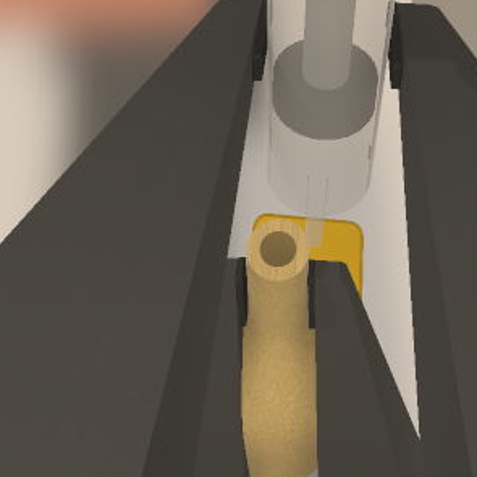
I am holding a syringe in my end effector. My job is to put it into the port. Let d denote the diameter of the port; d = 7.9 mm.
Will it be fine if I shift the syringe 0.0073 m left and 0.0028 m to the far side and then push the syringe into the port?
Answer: Yes. It's already straight, so go ahead.
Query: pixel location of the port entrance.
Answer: x=278, y=248
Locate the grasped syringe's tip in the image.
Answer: x=313, y=239
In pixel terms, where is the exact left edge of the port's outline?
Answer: x=259, y=248
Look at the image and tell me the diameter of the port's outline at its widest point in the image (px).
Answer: 37 px
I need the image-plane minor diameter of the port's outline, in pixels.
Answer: 36 px
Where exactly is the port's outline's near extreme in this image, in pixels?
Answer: x=277, y=267
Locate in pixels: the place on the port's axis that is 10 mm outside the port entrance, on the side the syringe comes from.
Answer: x=278, y=219
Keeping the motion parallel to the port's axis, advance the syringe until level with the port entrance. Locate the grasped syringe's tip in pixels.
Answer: x=312, y=262
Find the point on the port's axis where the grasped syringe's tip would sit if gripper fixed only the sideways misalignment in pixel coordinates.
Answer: x=278, y=225
